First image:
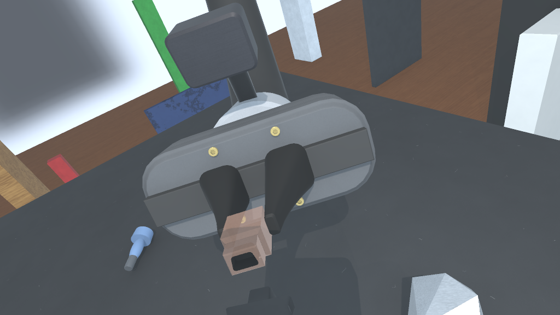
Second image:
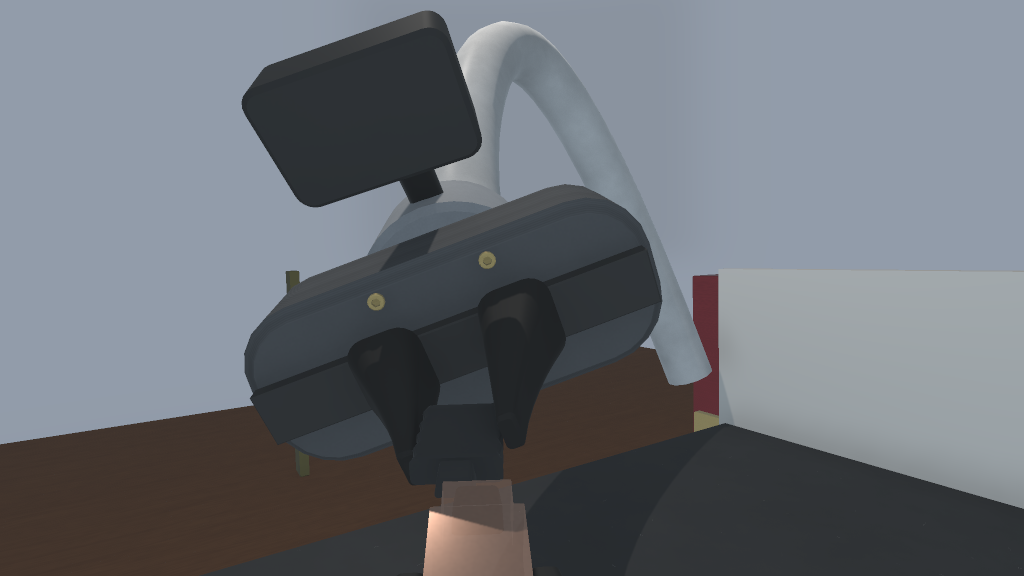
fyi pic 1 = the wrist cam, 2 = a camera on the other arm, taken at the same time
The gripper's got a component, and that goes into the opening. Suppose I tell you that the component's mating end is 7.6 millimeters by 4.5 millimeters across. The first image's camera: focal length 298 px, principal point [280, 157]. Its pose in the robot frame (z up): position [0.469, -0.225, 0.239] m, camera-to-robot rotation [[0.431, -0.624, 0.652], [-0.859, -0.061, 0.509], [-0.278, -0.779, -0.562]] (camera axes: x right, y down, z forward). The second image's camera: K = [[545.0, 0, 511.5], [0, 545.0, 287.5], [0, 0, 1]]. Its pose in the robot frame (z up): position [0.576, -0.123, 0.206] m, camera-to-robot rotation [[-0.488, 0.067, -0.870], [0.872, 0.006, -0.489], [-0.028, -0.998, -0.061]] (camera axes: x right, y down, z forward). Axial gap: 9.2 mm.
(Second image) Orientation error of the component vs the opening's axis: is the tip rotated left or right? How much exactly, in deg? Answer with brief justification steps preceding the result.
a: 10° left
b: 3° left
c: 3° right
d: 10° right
Tip at [454, 487]
20 mm back along its center line: [461, 429]
If it were straight, that would be at [457, 423]
The difference has a component of 5.0 px right
At about 4.61 px/mm, that's 5.0 / 4.61 = 1.1 mm
Its rear end leans asin(1.1 / 20) = 3° that way, so its tip points left
=> b
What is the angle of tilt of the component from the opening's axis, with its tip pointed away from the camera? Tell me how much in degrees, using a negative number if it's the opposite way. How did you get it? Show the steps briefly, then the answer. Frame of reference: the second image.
Tip at [454, 487]
20 mm back along its center line: [461, 429]
If it were straight, that would be at [457, 423]
The difference has a component of 5.5 px farther from the camera
At about 3.88 px/mm, that's 5.5 / 3.88 = 1.4 mm
Its rear end leans asin(1.4 / 20) = 4° that way, so its tip points closer to the camera
=> -4
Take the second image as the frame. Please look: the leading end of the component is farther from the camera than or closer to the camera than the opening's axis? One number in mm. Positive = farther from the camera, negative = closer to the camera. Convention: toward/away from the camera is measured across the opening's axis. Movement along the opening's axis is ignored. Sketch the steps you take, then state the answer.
The second image: tip at [454, 487], opening at [477, 498]
The first image: tip at [261, 293], opening at [243, 261]
Let g be the gap along the axis, d the offset away from the second image's camera, and s the offset to the right in the second image
s ≈ -4.0 mm
In the second image it looks 2.0 mm out along the axis: 0.67 g - 0.74 d - 0.02 s = 2.0
In the first image it looks 7.8 mm out along the axis: 0.6 g + 0.69 d + 0.4 s = 7.8
Solving: g = 9.1 mm, d = 5.7 mm
=> 5.7
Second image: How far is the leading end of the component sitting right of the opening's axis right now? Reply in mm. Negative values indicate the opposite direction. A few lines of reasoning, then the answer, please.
Tip at [454, 487], opening at [477, 498]
Gap along the axis ≈ 9.2 mm
Pushed straight in, it lands at [452, 525]
Its miss has a component of 24.5 px left
Scale that way ≈ 6.05 px/mm
Offset = 24.5 / 6.05 = 4.0 mm
=> -4.0
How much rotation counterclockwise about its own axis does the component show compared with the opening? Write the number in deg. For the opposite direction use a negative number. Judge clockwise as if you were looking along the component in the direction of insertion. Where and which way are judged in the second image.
-2
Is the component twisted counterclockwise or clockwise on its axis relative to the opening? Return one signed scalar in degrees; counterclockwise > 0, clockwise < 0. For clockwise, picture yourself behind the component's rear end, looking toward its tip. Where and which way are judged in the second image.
-2
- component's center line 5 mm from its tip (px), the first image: [260, 308]
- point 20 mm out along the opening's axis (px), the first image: [235, 313]
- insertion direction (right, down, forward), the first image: [-0.01, -0.30, 0.95]
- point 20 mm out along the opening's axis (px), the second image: [476, 426]
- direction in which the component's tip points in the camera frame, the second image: [0.02, 0.29, -0.96]
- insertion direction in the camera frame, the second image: [0.07, 0.35, -0.93]
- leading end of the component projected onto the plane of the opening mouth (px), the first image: [262, 271]
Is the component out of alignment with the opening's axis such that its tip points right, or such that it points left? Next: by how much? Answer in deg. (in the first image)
right, 1°
